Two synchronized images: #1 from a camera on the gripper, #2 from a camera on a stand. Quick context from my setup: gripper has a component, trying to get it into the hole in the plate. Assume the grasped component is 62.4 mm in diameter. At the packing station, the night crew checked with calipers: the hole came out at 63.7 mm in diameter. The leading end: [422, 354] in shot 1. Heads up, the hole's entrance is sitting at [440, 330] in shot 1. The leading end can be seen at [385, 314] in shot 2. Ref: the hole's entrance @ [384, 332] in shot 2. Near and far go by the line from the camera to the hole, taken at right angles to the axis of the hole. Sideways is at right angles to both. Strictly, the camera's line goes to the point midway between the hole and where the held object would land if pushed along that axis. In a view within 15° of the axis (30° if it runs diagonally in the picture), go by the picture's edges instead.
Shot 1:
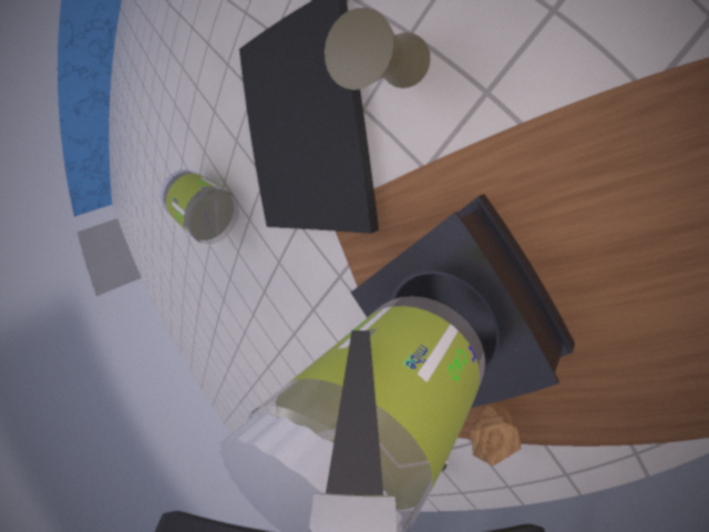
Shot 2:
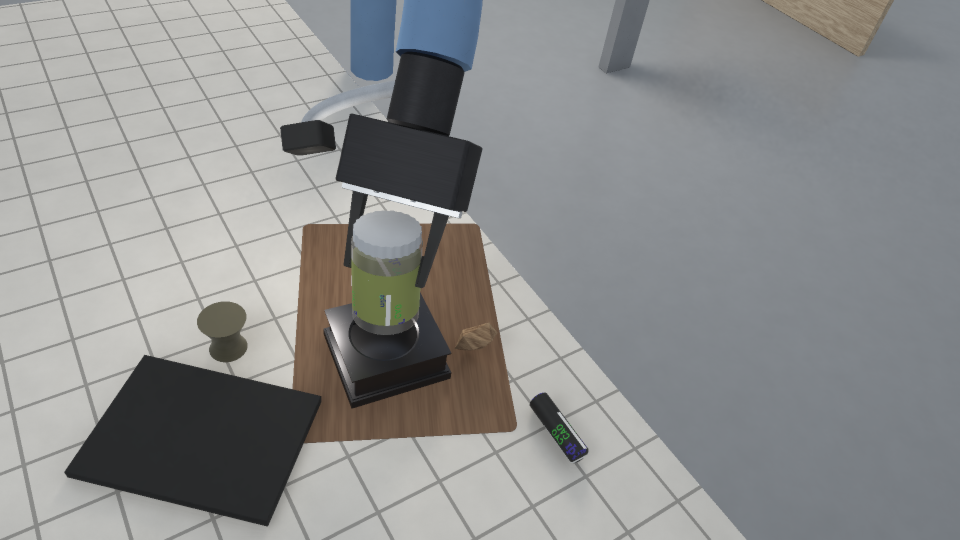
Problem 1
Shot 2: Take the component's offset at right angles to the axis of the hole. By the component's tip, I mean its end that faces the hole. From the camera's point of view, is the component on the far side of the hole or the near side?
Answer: The far side

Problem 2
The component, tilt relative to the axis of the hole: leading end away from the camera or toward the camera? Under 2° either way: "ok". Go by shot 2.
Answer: Toward
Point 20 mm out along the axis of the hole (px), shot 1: [421, 349]
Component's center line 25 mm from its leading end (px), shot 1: [400, 384]
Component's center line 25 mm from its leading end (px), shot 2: [386, 293]
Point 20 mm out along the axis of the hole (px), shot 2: [384, 319]
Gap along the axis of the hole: 23.5 mm
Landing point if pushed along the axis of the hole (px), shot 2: [385, 330]
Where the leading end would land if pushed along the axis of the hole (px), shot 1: [444, 331]

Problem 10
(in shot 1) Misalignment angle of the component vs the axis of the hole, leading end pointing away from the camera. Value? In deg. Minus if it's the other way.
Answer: +8.0

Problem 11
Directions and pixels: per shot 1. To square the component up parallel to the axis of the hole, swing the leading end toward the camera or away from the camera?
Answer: Toward

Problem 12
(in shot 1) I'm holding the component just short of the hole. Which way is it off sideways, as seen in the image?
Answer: Right.

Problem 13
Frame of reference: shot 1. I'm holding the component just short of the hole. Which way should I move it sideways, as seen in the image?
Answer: Left.
